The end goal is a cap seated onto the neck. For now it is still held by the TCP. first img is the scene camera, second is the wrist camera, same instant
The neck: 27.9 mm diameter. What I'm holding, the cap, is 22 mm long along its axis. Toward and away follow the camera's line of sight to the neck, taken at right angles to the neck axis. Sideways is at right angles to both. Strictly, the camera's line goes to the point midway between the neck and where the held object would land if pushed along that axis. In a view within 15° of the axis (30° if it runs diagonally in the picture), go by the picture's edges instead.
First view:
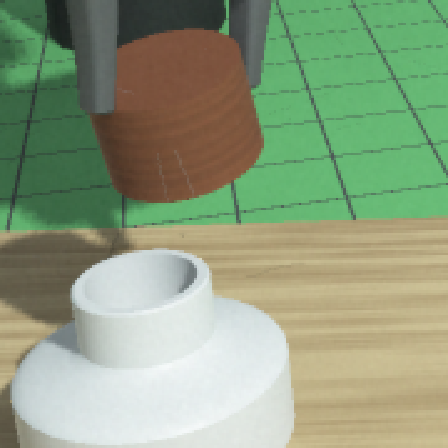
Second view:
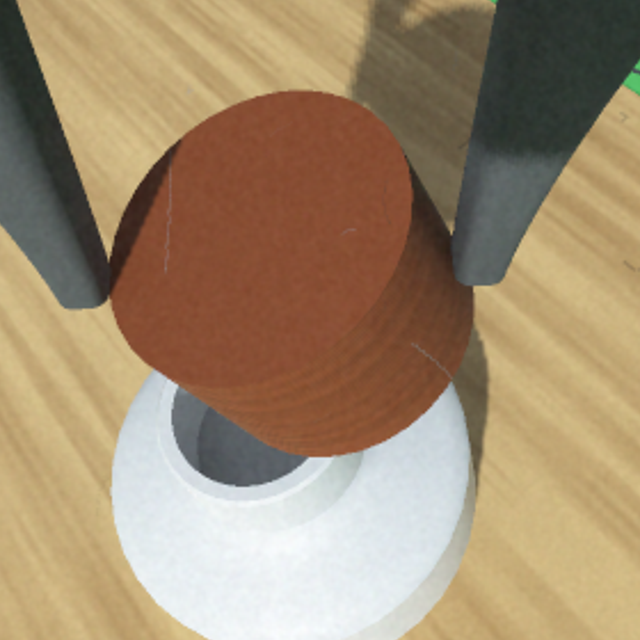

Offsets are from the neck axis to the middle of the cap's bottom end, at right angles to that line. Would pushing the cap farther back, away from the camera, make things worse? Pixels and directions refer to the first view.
Yes
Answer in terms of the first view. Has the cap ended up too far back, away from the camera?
Yes
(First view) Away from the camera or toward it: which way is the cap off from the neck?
away
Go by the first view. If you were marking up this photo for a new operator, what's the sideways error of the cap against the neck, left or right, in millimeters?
Right, 12.6 mm
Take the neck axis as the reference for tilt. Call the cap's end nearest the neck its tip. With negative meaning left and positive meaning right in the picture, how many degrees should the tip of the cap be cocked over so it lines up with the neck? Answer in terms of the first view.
-8°
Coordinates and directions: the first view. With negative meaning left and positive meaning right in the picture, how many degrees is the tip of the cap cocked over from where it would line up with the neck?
8°
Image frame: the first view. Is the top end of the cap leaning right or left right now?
Left
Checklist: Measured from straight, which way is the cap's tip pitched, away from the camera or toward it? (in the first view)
The tip is pitched 8° away from the camera.
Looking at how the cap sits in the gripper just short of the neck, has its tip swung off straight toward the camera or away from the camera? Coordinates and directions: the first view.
Its tip has swung 8° away from the camera.
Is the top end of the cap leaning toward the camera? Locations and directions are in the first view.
Yes
